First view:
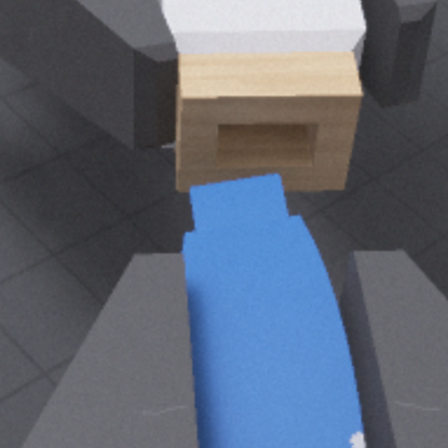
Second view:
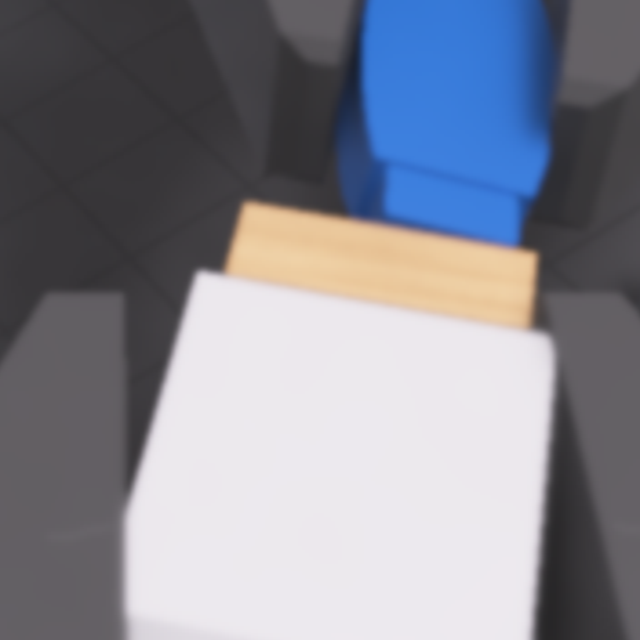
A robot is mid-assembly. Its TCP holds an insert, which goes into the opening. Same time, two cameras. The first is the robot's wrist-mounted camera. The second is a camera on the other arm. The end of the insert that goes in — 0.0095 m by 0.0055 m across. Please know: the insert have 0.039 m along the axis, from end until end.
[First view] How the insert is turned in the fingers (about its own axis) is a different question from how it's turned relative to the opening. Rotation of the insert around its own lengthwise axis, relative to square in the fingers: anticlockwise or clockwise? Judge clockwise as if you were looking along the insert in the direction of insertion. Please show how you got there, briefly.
Across its leading end, its midline runs from (194, 201) to (278, 188)
Square in the fingers, that would run from (193, 197) to (278, 191)
So it's rolled about 8° anticlockwise
Answer: anticlockwise

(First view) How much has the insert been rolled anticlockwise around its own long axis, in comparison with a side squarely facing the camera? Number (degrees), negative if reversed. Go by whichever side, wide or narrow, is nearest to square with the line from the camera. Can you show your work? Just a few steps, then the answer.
Across its leading end, its midline runs from (194, 201) to (278, 188)
Square to the camera, that would run from (194, 202) to (278, 187)
So it's rolled about 2° clockwise
Answer: -2

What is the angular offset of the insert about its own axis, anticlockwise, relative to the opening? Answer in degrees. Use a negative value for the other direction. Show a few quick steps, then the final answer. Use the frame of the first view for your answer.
Across its leading end, its midline runs from (194, 201) to (278, 188)
Matched to the opening, that would run from (193, 197) to (278, 191)
So it's rolled about 8° anticlockwise
Answer: 8

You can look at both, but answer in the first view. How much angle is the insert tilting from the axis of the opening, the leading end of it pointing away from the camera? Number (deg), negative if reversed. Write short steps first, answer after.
If it were straight, the insert would be seen about 48° from end-on
It's seen about 54° from end-on
Its back end leans 54 - 48 = 6° further from the camera, so its leading end points nearer to the camera
Answer: -6

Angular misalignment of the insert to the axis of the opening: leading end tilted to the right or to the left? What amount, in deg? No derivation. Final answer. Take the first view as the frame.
left, 3°

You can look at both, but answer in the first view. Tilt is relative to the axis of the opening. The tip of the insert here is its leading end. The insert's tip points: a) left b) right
a

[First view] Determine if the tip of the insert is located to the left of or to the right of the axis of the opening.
left

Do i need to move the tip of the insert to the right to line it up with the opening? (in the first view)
yes
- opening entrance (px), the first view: (266, 145)
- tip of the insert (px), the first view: (236, 194)
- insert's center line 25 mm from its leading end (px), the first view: (273, 406)
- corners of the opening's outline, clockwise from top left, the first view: (218, 124), (319, 122), (312, 166), (215, 167)
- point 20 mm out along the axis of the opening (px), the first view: (285, 290)
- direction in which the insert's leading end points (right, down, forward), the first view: [-0.08, -0.80, 0.60]
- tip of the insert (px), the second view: (439, 258)
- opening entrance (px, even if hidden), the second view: (374, 308)
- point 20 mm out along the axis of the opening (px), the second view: (409, 125)
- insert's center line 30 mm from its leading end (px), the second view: (446, 38)
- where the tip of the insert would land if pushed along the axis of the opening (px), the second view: (429, 324)
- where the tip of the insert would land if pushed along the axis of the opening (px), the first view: (231, 149)
